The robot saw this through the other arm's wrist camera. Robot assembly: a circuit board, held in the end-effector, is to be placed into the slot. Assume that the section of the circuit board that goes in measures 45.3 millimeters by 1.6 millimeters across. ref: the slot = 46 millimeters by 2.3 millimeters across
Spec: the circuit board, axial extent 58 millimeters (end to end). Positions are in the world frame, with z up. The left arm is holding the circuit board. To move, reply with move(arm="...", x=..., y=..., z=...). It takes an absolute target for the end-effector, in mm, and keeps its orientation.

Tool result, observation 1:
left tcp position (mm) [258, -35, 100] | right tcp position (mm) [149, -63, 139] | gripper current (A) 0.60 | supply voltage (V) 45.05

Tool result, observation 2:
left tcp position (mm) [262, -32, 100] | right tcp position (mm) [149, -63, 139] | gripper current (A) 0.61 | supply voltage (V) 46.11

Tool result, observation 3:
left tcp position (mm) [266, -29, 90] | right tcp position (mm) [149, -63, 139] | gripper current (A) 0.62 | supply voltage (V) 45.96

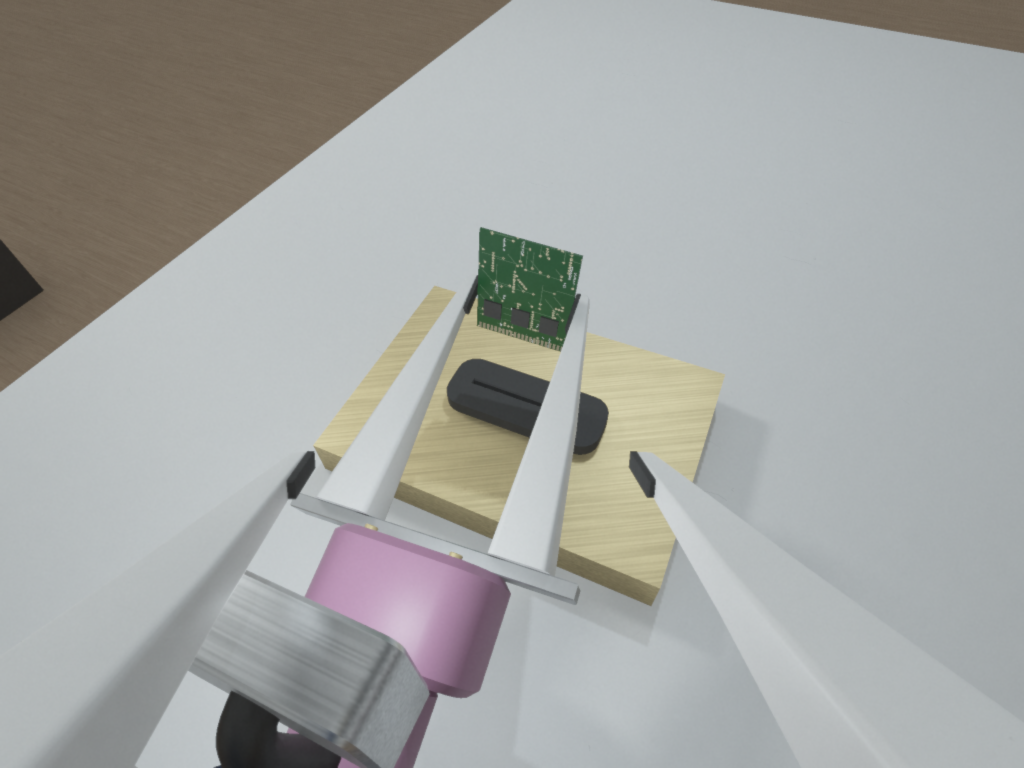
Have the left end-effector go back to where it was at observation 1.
move(arm="left", x=258, y=-35, z=100)
